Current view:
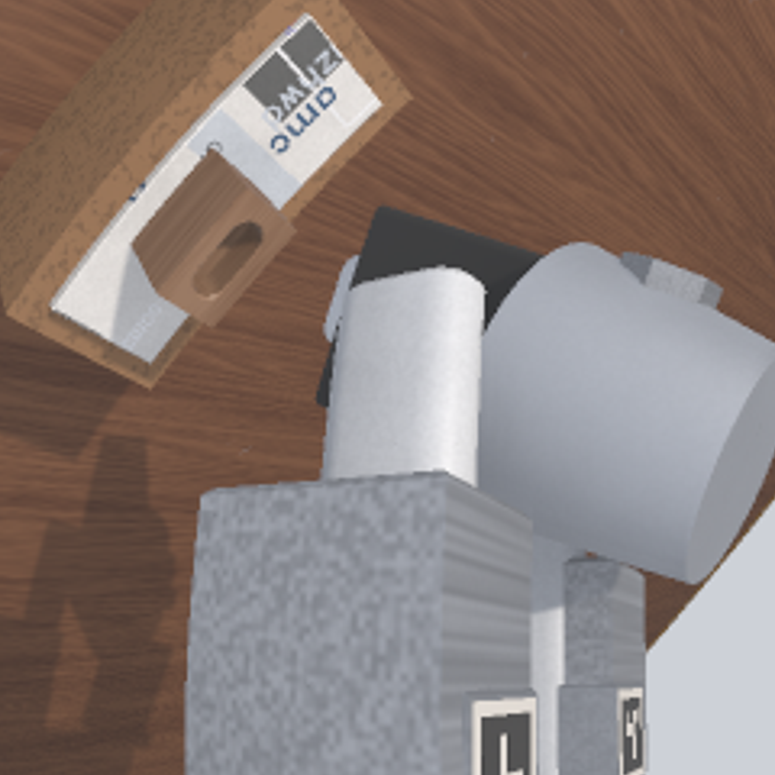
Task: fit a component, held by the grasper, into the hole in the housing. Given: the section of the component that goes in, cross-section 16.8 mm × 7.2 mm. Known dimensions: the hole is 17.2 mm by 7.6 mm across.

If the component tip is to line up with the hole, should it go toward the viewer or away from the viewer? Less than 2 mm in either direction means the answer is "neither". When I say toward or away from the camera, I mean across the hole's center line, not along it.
toward

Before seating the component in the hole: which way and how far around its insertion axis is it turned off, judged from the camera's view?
counterclockwise 18°

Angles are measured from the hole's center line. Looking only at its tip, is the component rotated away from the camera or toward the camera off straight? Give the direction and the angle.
Away from the camera, 4°

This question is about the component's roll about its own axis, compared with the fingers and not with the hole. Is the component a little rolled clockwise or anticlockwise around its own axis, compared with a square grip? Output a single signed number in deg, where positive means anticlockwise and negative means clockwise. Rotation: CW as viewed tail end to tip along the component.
18

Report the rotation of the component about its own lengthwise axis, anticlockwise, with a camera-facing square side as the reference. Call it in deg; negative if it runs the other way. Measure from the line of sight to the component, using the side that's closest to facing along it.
8

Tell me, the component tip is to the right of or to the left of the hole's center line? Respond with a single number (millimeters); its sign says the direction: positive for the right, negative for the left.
12

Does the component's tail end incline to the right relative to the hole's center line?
yes

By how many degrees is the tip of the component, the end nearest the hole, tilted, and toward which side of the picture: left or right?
17° to the left
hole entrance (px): [227, 260]
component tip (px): [347, 299]
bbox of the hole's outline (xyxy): [193, 223, 262, 297]
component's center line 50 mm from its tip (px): [584, 401]
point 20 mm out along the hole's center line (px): [268, 316]
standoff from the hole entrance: 23 mm
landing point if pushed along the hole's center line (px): [293, 238]
